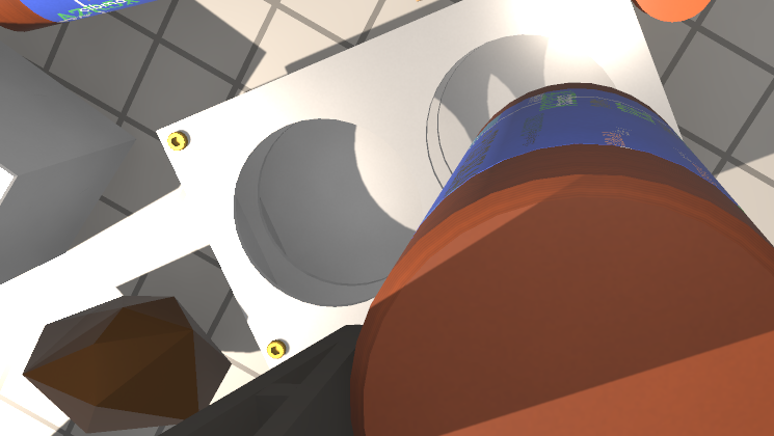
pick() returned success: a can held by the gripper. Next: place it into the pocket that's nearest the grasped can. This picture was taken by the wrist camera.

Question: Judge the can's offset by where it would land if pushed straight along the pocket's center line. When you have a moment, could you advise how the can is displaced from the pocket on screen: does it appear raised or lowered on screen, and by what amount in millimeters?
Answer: Lowered, 4.5 mm
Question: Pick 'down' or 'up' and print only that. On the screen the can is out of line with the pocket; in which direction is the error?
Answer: down
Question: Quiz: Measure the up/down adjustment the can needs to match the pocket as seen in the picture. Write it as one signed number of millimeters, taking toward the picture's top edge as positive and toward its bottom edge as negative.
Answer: +4.5 mm
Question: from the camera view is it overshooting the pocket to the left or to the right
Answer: to the right
